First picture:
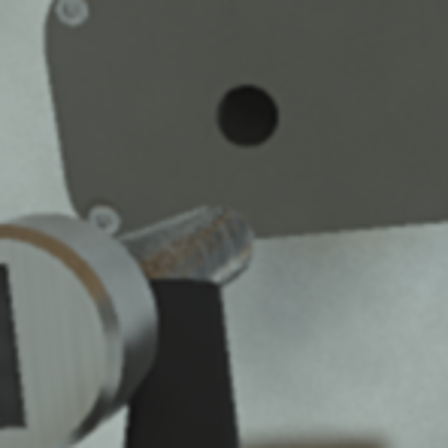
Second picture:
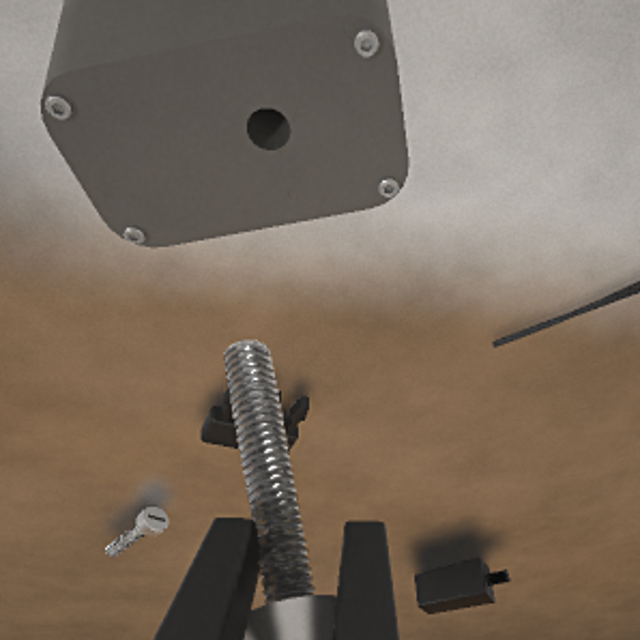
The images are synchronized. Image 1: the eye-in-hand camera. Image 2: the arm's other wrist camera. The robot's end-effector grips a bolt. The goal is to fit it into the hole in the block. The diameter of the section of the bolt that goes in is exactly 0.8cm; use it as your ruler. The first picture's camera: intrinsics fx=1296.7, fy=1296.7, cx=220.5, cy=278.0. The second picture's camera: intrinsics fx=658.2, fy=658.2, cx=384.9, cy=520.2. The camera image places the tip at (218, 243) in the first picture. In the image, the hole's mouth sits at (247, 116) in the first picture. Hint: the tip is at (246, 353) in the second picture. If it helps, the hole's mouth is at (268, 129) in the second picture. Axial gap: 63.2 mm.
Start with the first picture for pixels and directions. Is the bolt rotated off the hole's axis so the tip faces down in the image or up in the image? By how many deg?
down, 7 degrees
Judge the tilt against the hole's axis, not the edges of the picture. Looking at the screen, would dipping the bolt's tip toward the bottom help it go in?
No
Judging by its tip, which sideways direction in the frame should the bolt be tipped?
Left
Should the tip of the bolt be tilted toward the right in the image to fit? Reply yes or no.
no
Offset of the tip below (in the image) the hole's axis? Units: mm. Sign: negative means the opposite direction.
2.7
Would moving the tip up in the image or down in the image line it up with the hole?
up
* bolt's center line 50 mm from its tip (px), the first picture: (20, 338)
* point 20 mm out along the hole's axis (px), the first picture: (231, 140)
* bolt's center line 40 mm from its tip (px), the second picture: (287, 579)
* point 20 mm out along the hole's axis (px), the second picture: (269, 192)
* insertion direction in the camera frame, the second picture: [-0.09, -0.89, 0.44]
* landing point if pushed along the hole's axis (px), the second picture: (248, 118)
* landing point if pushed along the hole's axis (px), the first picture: (273, 134)
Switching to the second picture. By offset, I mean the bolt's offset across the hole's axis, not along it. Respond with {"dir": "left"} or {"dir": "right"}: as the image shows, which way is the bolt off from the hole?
{"dir": "left"}
